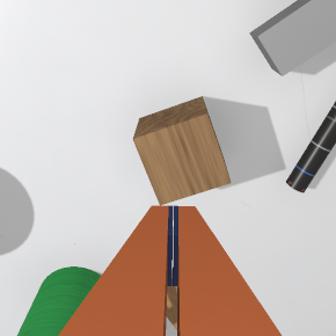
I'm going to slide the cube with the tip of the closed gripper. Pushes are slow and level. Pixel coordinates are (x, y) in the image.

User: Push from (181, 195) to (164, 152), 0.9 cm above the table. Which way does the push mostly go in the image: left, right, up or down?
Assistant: up

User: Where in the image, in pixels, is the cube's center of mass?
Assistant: (182, 148)

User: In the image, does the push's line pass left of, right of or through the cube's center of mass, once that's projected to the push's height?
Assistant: Left of it

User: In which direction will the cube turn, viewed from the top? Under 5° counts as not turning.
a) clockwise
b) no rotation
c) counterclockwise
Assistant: a
